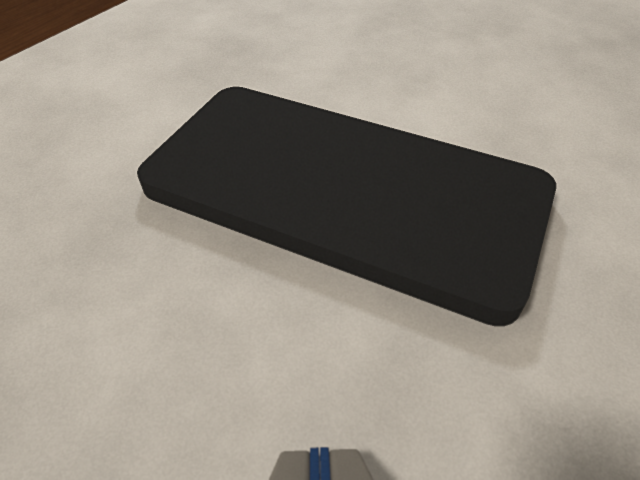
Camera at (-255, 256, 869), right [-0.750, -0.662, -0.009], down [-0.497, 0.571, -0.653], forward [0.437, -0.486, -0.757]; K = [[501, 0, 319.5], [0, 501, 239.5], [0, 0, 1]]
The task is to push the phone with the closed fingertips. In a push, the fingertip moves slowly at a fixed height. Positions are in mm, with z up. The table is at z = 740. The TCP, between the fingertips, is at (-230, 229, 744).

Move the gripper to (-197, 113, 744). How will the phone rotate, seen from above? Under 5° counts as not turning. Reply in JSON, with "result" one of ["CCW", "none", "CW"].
{"result": "CCW"}

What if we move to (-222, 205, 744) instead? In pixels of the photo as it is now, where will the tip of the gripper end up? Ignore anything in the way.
(358, 375)
